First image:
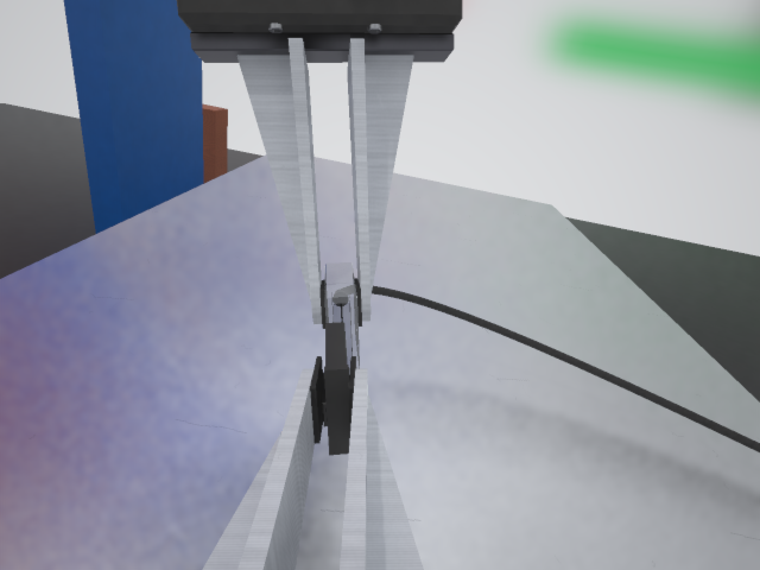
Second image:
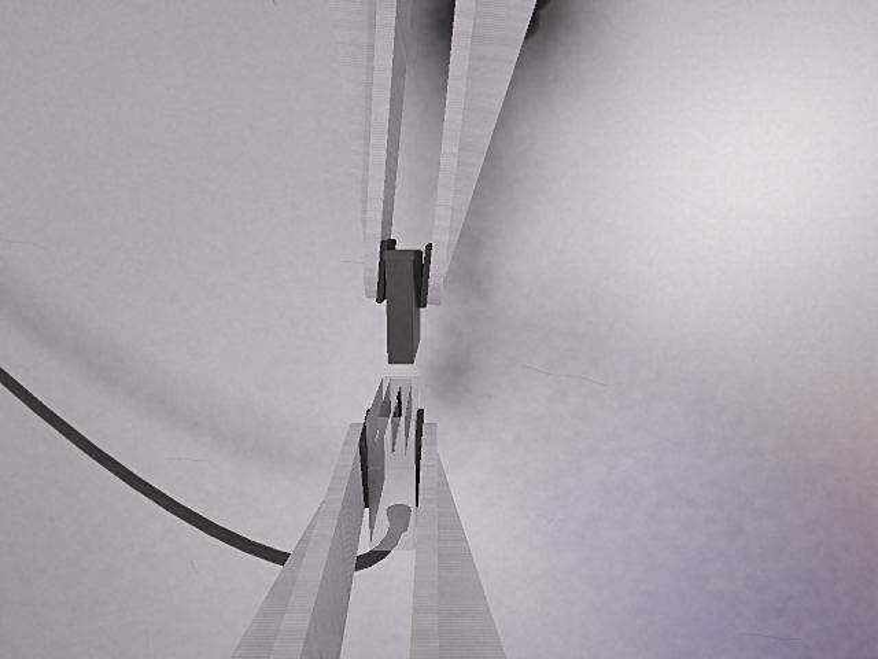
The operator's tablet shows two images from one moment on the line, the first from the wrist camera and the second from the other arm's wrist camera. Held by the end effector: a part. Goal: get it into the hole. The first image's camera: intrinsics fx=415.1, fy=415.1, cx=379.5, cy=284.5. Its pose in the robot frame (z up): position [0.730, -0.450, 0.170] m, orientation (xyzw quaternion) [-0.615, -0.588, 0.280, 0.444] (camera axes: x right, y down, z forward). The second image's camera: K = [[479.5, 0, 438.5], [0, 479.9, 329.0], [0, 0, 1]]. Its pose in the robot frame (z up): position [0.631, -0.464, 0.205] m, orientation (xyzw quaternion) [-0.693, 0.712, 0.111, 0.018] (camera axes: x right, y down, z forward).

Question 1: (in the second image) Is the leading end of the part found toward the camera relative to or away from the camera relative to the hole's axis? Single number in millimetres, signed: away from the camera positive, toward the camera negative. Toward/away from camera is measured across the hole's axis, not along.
-0.3
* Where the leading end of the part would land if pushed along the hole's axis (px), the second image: (406, 396)
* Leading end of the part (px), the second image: (405, 350)
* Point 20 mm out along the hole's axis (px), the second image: (395, 328)
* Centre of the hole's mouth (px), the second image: (396, 395)
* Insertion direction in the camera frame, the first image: [-0.11, -0.41, 0.91]
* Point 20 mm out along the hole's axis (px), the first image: (345, 369)
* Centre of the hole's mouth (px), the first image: (343, 340)
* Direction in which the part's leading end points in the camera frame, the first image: [-0.11, -0.43, 0.89]
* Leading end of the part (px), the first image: (336, 360)
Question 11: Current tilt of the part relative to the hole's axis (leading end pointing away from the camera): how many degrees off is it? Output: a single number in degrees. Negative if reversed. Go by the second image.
-2
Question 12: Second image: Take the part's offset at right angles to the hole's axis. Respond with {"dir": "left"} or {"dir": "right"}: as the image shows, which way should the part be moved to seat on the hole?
{"dir": "left"}
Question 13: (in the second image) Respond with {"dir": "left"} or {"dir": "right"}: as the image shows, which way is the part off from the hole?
{"dir": "right"}
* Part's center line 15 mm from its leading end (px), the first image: (337, 386)
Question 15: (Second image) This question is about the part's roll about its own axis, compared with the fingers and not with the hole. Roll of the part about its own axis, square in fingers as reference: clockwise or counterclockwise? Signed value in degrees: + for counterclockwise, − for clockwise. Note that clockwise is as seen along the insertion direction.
0
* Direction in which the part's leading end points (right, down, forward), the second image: [0.00, 0.98, 0.18]
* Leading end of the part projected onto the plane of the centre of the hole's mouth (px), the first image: (336, 340)
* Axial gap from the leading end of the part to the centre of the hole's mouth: 13.6 mm
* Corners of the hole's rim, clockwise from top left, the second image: (390, 378), (411, 378), (404, 417), (377, 417)
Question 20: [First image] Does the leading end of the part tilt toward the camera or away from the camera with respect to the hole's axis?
Toward
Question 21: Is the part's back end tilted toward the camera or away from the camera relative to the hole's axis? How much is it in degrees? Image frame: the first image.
2 degrees away
